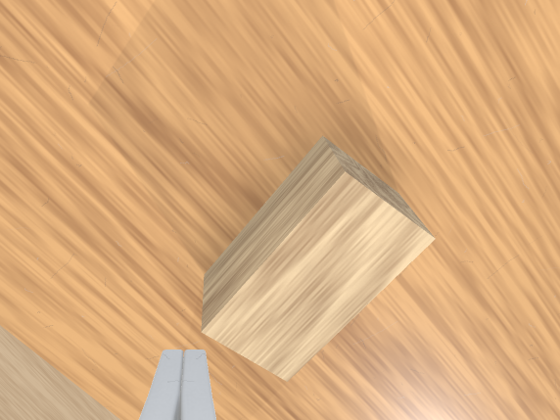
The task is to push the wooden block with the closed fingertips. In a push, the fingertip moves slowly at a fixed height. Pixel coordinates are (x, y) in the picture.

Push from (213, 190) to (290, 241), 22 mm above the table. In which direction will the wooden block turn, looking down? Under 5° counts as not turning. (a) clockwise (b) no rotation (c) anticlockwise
b
